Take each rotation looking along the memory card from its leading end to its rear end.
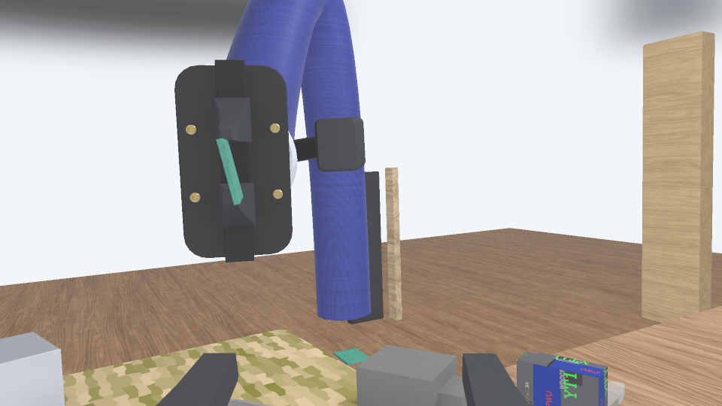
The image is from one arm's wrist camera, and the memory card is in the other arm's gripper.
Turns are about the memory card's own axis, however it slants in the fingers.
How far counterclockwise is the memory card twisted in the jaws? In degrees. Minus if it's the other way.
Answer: 12.1
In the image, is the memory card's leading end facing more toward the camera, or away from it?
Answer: Toward
